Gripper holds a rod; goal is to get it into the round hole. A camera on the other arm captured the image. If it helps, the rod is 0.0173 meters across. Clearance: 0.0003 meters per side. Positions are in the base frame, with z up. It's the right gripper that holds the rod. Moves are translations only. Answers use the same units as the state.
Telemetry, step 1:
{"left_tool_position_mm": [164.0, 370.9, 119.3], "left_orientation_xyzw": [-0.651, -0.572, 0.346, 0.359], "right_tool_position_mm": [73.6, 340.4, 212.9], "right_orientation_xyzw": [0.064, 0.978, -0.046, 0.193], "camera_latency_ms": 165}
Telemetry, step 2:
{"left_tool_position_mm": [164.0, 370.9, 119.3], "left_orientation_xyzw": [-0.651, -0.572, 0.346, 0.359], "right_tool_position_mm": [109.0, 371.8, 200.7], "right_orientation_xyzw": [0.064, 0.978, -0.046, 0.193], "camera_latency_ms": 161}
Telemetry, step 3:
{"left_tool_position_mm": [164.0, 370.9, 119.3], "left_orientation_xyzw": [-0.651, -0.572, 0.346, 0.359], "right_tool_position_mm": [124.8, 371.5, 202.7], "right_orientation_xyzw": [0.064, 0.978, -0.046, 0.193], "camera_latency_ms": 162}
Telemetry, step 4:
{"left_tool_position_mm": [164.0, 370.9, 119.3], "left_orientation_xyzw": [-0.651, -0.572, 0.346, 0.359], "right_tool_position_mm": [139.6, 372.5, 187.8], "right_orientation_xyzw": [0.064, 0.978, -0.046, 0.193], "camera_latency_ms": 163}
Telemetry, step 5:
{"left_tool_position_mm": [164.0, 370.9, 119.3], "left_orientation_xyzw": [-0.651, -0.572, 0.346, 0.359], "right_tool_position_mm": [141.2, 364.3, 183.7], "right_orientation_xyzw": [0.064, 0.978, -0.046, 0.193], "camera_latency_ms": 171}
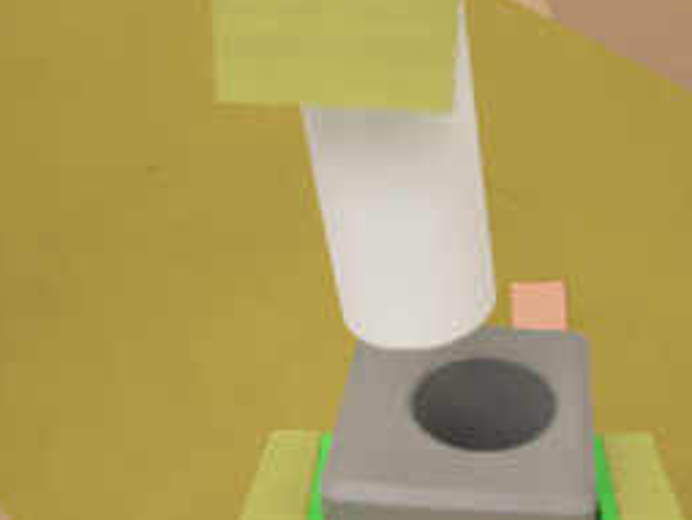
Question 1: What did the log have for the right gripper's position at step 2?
[109.0, 371.8, 200.7]
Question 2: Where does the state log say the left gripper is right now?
[164.0, 370.9, 119.3]
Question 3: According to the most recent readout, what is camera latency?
171 ms
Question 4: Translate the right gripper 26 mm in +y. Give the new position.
[141.2, 390.3, 183.7]
